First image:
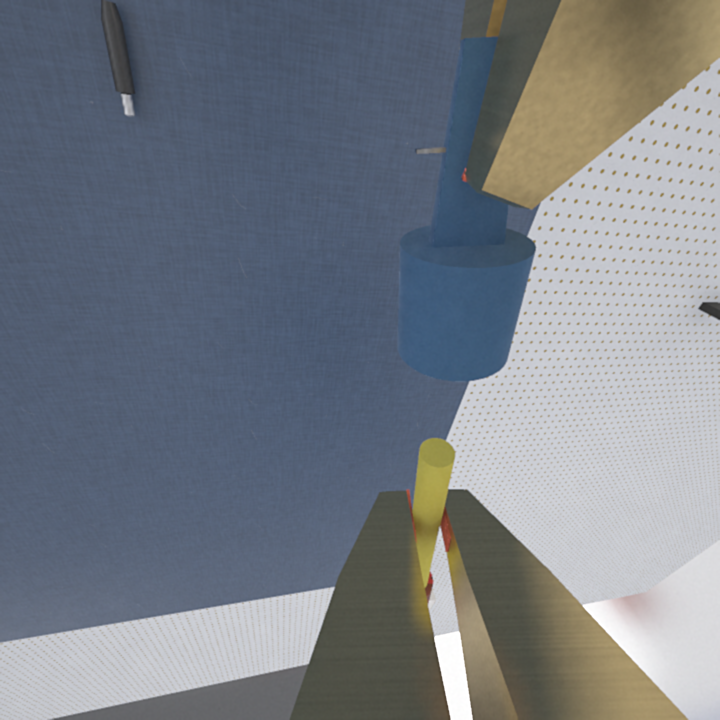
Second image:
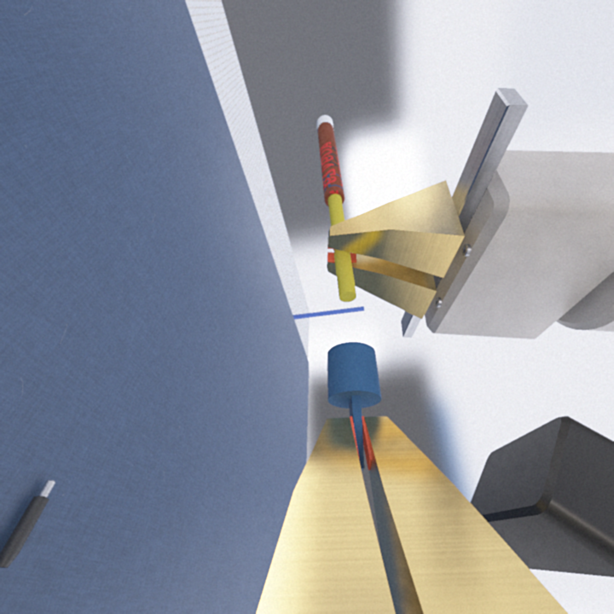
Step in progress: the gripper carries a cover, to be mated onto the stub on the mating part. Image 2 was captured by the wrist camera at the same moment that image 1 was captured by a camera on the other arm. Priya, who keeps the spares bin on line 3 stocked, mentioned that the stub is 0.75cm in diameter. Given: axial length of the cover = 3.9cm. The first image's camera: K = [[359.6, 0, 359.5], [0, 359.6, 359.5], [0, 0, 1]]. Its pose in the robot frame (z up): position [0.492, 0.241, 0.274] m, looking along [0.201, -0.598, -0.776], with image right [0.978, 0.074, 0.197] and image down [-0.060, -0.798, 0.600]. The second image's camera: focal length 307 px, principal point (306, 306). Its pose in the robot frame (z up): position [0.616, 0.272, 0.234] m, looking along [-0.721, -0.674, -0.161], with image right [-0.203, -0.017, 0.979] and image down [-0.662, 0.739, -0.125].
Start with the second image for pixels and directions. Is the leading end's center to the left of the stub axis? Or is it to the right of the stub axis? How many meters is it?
0.002 m left
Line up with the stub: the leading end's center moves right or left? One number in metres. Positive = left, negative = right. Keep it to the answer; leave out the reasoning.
-0.002
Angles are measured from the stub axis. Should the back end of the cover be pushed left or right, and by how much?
Right, 2.5°
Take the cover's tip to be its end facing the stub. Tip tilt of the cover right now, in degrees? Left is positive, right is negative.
-2.5°
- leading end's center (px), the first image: (451, 348)
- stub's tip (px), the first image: (437, 452)
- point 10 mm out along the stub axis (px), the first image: (442, 420)
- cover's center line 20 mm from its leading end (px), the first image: (467, 225)
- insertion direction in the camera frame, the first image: [0.03, 0.77, 0.63]
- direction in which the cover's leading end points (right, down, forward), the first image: [0.04, 0.80, 0.60]
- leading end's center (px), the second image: (350, 353)
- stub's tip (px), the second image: (347, 297)
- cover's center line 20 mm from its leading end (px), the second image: (355, 406)
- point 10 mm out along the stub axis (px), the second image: (350, 316)
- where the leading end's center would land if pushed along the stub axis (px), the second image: (343, 297)
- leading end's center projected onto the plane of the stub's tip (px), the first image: (435, 446)
